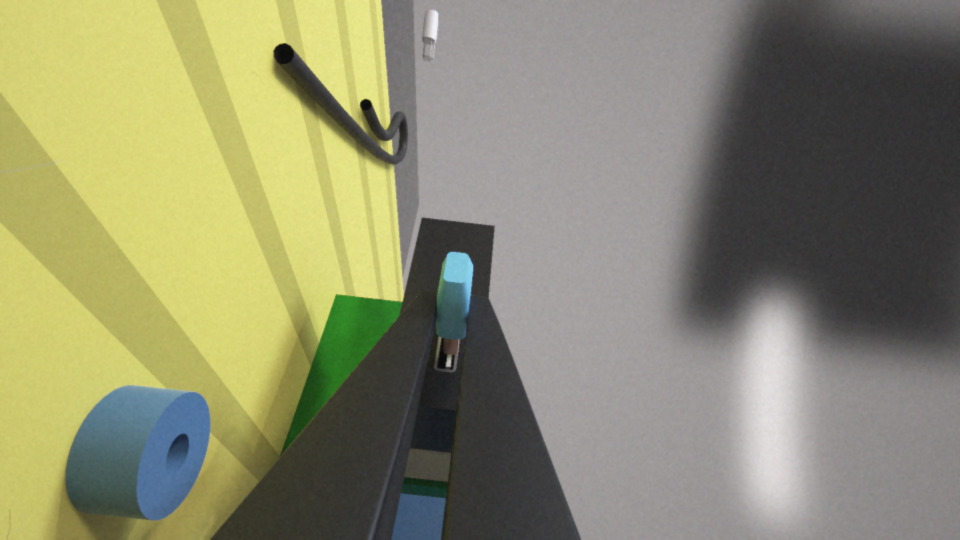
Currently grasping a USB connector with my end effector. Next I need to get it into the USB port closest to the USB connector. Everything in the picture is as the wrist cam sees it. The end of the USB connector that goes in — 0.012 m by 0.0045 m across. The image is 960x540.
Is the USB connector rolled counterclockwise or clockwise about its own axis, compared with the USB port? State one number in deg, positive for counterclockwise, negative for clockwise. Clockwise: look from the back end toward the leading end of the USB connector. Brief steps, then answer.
Across its leading end, its midline runs from (445, 338) to (458, 340)
Matched to the USB port, that would run from (445, 338) to (458, 340)
So it's rolled about 0°
=> 0

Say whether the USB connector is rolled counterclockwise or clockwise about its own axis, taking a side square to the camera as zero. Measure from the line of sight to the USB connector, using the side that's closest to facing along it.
clockwise

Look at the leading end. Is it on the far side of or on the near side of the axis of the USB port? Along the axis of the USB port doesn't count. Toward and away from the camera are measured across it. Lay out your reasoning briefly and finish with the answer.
Leading end at (452, 339), USB port at (447, 352)
Gap along the axis ≈ 0.2 mm
Pushed straight in, it lands at (452, 339)
Its miss has a component of 12.7 px to the far side
Scale that way ≈ 2.55 px/mm
Offset = 12.7 / 2.55 = 5.0 mm
=> far side
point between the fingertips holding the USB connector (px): (455, 298)
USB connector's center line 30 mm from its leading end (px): (455, 281)
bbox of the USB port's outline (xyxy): [436, 335, 457, 370]
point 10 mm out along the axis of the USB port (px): (448, 334)
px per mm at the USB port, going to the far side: 2.6
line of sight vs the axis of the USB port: 33°
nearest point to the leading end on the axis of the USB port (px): (447, 352)
